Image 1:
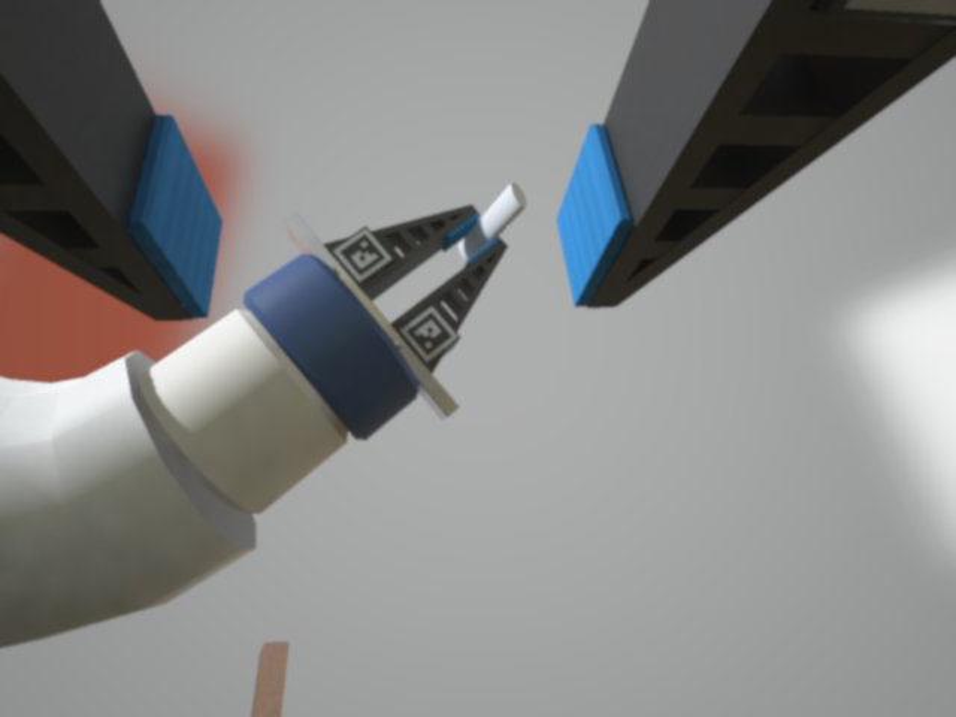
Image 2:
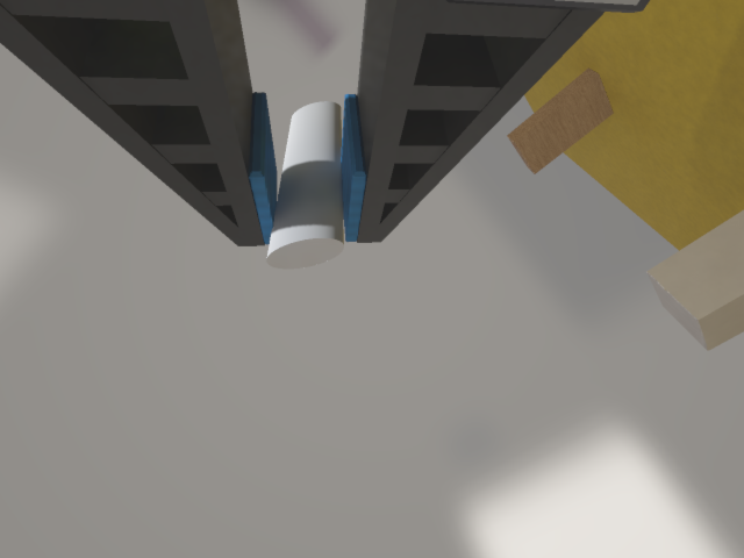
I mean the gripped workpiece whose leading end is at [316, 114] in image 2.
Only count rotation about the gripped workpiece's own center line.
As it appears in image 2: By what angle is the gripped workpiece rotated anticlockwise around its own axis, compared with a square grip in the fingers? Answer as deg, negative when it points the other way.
18
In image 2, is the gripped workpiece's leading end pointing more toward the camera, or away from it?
away
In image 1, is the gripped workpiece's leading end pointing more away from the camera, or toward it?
toward
